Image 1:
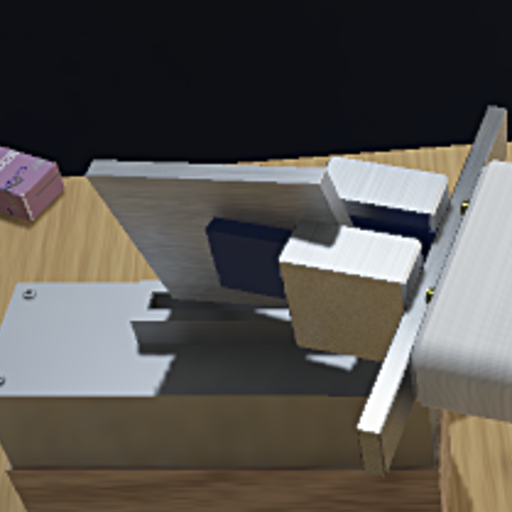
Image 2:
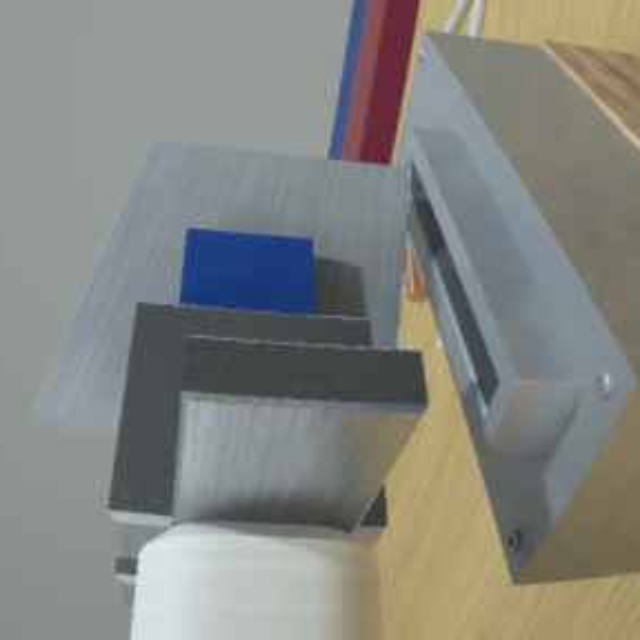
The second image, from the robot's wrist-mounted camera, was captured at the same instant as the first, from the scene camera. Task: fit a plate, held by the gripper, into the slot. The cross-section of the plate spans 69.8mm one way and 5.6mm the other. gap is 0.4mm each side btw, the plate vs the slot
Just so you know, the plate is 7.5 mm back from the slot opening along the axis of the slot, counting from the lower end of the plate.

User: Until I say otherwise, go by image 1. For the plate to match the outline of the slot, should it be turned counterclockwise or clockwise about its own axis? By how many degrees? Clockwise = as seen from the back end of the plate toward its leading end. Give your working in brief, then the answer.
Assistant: Across its leading end, its midline runs from [176, 292] to [385, 306]
Matched to the slot, that would run from [169, 314] to [390, 283]
So it's rolled about 14° clockwise
Answer: 14 degrees counterclockwise

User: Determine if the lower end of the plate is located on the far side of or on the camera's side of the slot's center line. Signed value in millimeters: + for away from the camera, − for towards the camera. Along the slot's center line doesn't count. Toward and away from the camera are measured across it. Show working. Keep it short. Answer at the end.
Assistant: Image 1: leading end at [278, 299], slot at [266, 300]
Image 2: leading end at [400, 306], slot at [442, 262]
Let g be the gap along the axis, d the offset away from image 1's camera, and s the offset to the right in image 1
s ≈ 3.7 mm
In image 1 it looks -0.2 mm out along the axis: 0.71 g + 0.71 d = -0.2
In image 2 it looks 6.8 mm out along the axis: 0.95 g - 0.1 d - 0.31 s = 6.8
Solving: g = 7.5 mm, d = -7.8 mm
Answer: -7.8

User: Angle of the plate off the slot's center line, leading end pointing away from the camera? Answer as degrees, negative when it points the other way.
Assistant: +3

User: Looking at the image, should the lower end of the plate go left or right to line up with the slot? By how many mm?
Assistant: 3.7 mm left

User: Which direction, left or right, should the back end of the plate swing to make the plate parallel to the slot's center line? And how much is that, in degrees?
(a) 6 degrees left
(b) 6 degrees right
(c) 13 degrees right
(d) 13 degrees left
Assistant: c

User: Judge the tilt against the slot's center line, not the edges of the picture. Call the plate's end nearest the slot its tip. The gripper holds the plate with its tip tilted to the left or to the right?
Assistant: The tip is tilted to the right.

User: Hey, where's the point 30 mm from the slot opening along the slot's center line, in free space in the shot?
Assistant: [250, 229]

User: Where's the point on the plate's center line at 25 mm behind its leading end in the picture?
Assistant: [246, 246]

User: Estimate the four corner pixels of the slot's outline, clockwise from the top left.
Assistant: [153, 292], [381, 293], [380, 308], [149, 307]

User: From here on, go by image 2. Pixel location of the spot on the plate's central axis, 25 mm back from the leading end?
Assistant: [263, 289]

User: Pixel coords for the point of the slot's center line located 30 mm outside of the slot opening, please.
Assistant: [280, 248]

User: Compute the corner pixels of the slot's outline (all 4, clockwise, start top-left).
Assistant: [410, 157], [497, 382], [484, 412], [404, 182]

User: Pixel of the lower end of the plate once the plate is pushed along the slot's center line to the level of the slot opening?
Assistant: [439, 308]

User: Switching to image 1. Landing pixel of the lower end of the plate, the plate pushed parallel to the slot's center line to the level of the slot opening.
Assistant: [282, 316]

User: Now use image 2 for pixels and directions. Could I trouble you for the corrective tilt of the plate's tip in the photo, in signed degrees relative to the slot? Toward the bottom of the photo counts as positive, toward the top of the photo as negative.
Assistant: -2°

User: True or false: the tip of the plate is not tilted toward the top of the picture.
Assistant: True
